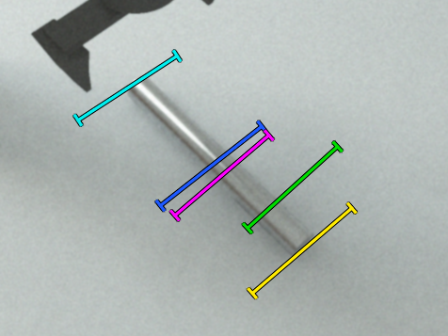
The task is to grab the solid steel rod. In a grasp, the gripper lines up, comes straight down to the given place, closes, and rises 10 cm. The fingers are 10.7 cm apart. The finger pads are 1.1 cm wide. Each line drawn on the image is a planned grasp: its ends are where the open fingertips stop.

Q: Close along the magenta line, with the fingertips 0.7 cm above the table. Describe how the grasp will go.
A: It's held firmly, and lifts cleanly.
